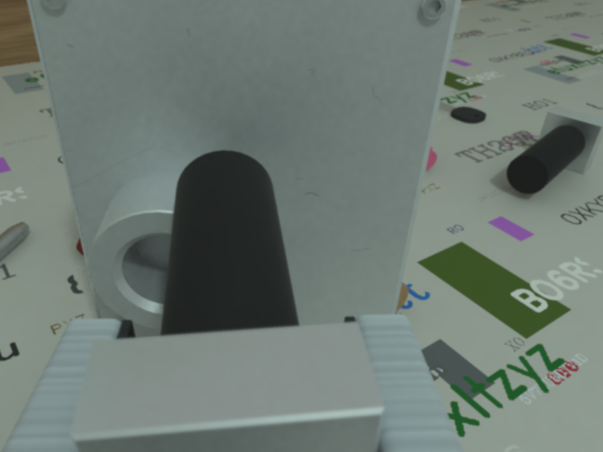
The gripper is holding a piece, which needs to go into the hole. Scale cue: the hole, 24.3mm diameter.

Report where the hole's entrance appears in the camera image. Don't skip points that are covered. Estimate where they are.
(166, 276)
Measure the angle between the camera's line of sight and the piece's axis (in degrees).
30
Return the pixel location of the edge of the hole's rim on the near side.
(171, 240)
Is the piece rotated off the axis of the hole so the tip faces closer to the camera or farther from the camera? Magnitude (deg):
1° farther
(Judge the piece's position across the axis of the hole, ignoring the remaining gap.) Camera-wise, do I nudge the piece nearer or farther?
farther
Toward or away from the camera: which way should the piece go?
Away from the camera
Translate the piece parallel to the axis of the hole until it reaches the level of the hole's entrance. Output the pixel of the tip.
(225, 190)
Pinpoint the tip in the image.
(225, 194)
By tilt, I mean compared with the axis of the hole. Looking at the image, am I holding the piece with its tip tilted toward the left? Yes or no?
Yes
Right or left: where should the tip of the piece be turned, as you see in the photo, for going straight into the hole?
right
